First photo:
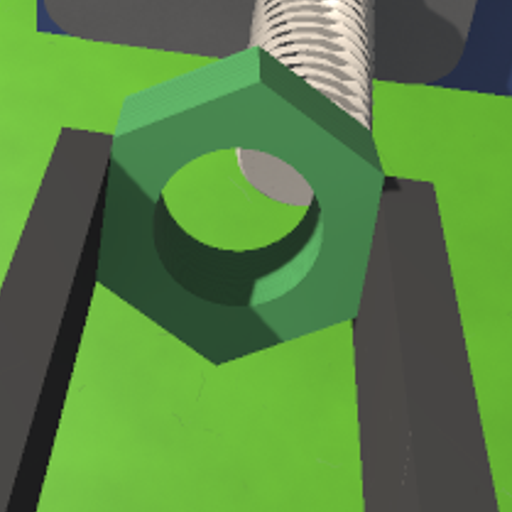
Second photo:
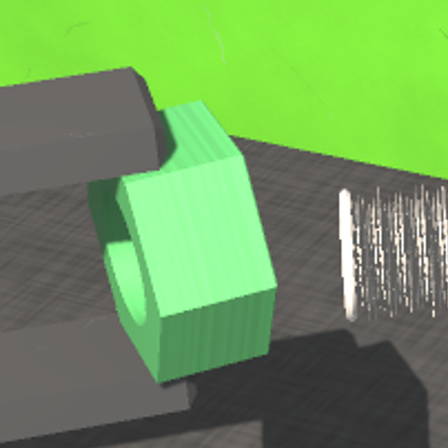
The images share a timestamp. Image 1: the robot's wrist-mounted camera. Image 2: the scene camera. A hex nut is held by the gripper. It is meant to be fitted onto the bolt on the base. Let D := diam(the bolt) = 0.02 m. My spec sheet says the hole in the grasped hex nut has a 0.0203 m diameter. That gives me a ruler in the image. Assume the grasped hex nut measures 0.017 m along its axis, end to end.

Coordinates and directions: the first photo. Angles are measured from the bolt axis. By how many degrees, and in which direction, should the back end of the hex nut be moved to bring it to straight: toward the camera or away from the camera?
19°, away from the camera
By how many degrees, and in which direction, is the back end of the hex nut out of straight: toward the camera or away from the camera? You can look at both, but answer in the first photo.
19°, toward the camera
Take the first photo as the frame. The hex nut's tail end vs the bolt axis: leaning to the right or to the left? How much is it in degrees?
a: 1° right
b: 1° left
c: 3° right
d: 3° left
c
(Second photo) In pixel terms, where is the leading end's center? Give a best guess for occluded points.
(236, 227)
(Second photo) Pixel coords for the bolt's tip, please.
(343, 255)
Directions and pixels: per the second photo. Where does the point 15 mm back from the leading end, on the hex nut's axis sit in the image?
(136, 253)
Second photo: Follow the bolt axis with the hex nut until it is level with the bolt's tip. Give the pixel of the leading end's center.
(339, 222)
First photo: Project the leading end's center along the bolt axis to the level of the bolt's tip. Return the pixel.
(246, 113)
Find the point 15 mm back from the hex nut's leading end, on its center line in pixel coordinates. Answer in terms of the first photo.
(237, 222)
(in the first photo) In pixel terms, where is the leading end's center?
(237, 179)
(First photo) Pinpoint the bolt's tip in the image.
(303, 157)
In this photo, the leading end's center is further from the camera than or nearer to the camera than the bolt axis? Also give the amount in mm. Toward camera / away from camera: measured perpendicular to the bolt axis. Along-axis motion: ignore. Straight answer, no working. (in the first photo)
nearer, 6.9 mm
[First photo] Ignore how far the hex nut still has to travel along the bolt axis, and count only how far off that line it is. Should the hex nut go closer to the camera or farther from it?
Farther
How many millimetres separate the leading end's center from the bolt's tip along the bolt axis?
14.8 mm
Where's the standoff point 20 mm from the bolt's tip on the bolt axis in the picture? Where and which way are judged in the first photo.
(296, 251)
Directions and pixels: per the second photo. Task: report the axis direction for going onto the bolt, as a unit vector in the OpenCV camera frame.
[1.00, -0.05, 0.01]
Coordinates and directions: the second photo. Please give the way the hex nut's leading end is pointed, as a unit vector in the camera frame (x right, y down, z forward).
[0.93, -0.28, 0.25]
